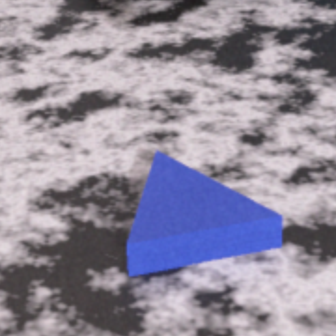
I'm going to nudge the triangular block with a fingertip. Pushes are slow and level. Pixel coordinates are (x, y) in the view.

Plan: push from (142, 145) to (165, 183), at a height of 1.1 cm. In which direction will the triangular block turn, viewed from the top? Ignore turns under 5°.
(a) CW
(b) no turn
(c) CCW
b

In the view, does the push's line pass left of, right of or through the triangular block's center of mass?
Through it

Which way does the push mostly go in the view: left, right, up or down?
down
